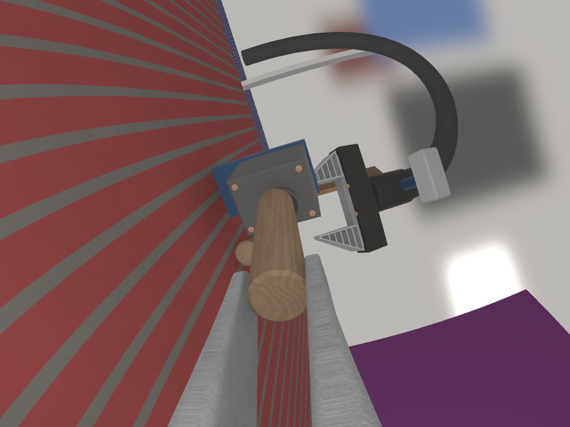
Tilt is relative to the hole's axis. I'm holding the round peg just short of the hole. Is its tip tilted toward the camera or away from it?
Away from the camera.
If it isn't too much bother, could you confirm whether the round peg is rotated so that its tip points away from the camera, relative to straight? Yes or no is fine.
Yes
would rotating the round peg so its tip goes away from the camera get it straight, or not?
no
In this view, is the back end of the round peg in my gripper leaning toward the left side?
No
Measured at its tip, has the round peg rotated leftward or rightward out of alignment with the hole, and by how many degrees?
Leftward, 4°
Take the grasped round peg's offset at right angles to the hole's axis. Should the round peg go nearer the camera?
No
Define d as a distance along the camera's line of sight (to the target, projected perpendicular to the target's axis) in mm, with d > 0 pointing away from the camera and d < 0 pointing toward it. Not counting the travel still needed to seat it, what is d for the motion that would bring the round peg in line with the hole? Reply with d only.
4.8
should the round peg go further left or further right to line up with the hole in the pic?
further right
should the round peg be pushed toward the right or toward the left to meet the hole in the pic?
toward the right
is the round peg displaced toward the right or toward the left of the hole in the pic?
toward the left
